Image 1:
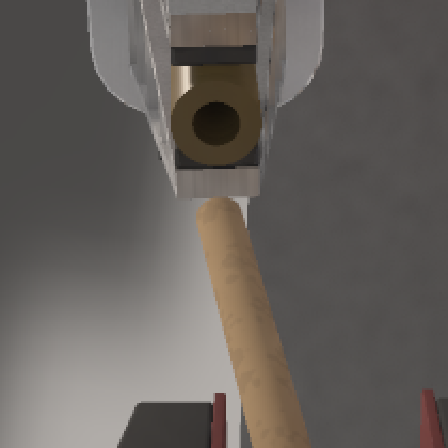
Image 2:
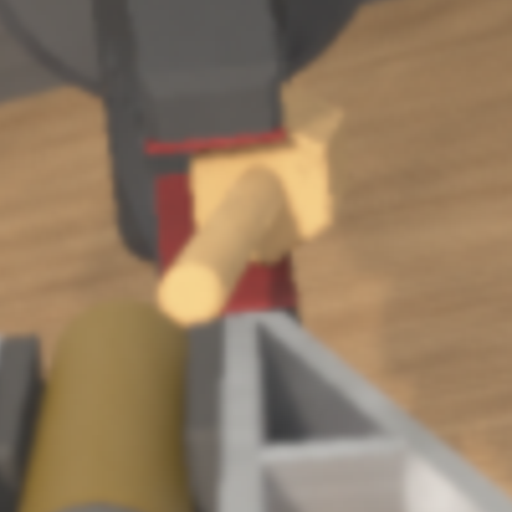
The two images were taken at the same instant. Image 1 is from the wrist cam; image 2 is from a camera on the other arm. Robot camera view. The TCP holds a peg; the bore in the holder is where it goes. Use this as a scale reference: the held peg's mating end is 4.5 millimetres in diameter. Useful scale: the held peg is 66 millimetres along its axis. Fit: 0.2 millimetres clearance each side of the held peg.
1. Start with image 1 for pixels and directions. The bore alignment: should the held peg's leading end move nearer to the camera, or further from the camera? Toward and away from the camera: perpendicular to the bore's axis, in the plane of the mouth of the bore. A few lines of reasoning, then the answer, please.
Image 1: leading end at [218, 213], bore at [216, 123]
Image 2: leading end at [190, 297], bore at [124, 368]
Let g be the gap along the axis, d the offset away from image 1's camera, and s the offset to the right in image 1
s ≈ -0.3 mm
In image 1 it looks 8.6 mm out along the axis: 0.4 g + 0.92 d = 8.6
In image 2 it looks 4.0 mm across the axis (right is positive): 0.98 d + 0.19 s = 4.0
Solving: g = 12.0 mm, d = 4.1 mm
So: Nearer
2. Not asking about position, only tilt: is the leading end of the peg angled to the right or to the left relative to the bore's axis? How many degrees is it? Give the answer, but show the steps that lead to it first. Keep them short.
Leading end at [218, 213]
30 mm back along its center line: [273, 415]
If it were straight, that would be at [226, 383]
The difference has a component of 45.1 px to the right
At about 12.5 px/mm, that's 45.1 / 12.5 = 3.6 mm
Its back end leans asin(3.6 / 30) = 7° that way, so its leading end points to the left
So: Left, 7°
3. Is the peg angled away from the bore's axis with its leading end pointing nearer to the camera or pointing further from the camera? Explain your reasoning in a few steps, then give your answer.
Leading end at [218, 213]
30 mm back along its center line: [273, 415]
If it were straight, that would be at [226, 383]
The difference has a component of 37.9 px further from the camera
At about 10.47 px/mm, that's 37.9 / 10.47 = 3.6 mm
Its back end leans asin(3.6 / 30) = 7° that way, so its leading end points nearer to the camera
So: Nearer
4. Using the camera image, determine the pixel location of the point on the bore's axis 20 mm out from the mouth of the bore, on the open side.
[221, 211]
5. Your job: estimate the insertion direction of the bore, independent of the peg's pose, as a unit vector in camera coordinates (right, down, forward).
[-0.07, -0.46, 0.88]
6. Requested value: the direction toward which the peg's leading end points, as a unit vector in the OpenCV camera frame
[-0.19, -0.56, 0.81]
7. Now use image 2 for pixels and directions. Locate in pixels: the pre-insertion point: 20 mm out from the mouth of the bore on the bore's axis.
[135, 270]
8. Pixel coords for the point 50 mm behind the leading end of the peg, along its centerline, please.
[268, 177]
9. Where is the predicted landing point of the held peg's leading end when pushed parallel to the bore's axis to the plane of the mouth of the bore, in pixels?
[187, 360]
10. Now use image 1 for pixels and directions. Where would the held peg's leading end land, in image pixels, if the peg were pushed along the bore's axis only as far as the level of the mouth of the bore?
[215, 160]
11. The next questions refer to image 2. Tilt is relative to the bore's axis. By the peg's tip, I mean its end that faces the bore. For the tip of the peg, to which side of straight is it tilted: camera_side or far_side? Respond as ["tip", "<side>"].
["tip", "camera_side"]
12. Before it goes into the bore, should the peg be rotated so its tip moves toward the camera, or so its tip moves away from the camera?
It should be rotated so its tip moves away from the camera.
